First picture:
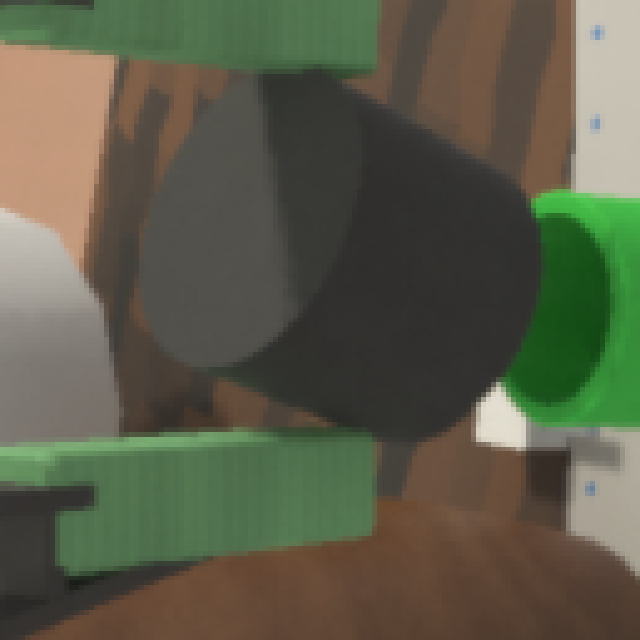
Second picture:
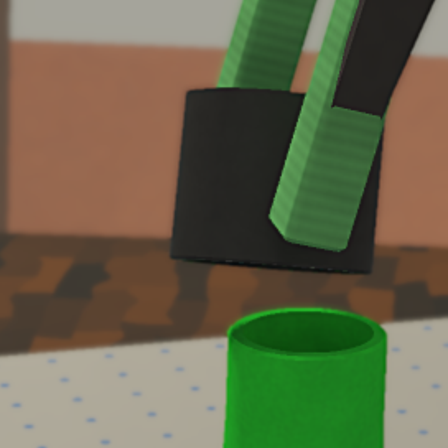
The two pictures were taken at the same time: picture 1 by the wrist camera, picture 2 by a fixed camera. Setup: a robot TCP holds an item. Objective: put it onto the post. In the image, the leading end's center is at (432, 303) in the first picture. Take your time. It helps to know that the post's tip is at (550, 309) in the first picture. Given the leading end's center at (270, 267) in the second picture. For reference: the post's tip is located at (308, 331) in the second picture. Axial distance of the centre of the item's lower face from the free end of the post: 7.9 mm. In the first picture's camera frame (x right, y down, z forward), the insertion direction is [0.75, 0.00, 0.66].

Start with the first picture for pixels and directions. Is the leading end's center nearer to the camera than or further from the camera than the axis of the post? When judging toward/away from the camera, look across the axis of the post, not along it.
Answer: further

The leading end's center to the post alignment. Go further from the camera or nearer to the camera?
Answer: nearer

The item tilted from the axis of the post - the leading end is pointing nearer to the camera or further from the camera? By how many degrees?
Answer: 8° further

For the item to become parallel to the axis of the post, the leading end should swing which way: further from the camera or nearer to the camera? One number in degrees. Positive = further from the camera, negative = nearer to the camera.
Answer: -8

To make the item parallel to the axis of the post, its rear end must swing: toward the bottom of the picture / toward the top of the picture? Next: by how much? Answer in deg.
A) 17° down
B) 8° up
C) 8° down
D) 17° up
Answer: A

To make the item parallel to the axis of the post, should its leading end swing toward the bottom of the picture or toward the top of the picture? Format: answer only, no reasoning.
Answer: up

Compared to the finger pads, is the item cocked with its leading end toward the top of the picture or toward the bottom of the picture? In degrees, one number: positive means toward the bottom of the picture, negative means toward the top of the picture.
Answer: 19
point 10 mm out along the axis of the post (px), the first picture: (444, 303)
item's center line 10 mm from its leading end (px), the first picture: (337, 257)
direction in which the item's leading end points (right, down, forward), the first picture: [0.61, 0.28, 0.74]
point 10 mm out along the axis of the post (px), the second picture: (311, 246)
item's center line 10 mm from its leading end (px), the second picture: (279, 178)
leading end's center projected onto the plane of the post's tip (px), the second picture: (268, 334)
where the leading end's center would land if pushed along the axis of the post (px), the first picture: (515, 308)

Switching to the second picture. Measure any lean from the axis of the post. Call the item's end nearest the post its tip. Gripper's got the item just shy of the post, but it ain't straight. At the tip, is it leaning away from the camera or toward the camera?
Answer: Toward

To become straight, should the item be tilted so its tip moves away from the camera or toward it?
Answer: It should be tilted so its tip moves away from the camera.
